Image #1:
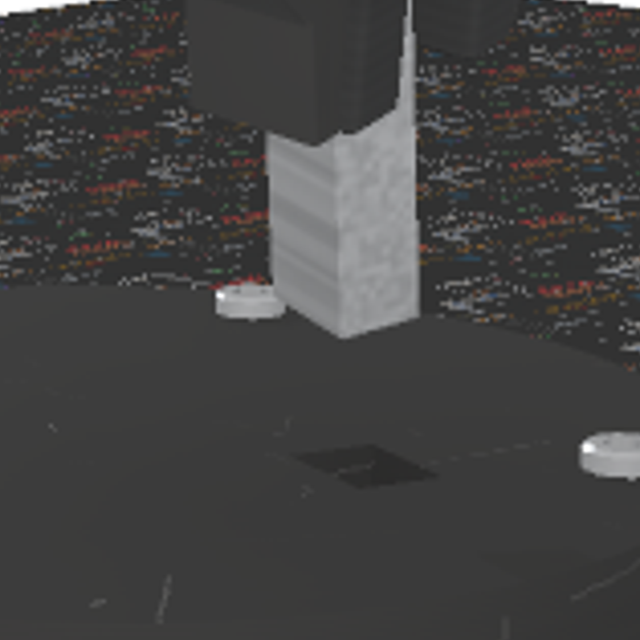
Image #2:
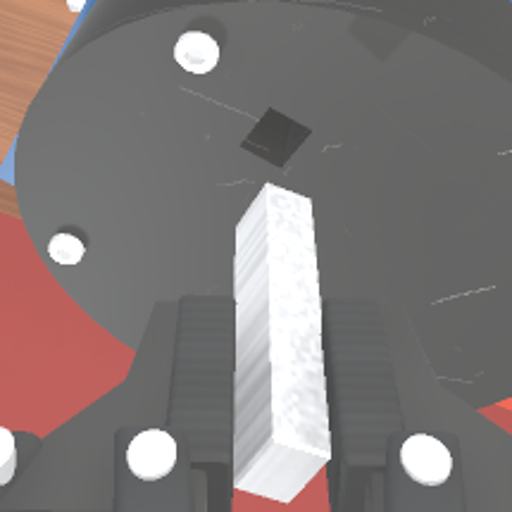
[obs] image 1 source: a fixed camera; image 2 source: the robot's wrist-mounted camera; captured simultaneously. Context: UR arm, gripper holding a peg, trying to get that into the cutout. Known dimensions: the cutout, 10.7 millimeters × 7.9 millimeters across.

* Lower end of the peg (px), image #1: (345, 309)
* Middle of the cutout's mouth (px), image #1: (365, 466)
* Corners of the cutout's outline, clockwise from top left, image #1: (289, 455), (372, 444), (444, 477), (358, 489)
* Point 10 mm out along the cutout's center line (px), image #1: (368, 350)
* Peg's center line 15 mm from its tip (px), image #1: (339, 141)
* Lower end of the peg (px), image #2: (272, 211)
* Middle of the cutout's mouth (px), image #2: (275, 138)
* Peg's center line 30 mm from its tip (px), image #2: (279, 412)
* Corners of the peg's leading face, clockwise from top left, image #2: (266, 180), (310, 197), (278, 241), (235, 225)
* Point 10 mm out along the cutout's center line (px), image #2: (264, 185)
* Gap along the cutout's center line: 13.7 mm
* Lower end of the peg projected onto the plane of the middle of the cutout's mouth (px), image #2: (287, 144)
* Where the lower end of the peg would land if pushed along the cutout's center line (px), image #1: (342, 469)

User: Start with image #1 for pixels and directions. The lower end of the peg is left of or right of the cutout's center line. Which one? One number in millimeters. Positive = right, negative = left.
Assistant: -1.9

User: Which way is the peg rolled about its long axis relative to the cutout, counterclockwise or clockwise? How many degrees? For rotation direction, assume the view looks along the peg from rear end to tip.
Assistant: Counterclockwise, 2°

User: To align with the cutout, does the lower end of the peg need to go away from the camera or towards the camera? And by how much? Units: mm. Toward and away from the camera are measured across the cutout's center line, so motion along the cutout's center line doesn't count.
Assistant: Away, 1.2 mm

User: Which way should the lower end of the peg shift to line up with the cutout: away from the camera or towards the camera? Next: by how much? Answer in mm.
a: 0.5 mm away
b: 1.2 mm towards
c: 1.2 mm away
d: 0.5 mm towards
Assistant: c

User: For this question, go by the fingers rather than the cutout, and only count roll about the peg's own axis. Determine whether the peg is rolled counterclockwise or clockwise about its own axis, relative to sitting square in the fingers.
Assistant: Clockwise

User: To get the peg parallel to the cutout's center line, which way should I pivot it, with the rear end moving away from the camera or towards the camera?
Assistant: Away

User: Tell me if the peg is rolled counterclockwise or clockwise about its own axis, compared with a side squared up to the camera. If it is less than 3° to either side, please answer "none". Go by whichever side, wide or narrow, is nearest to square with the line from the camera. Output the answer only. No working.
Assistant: Counterclockwise
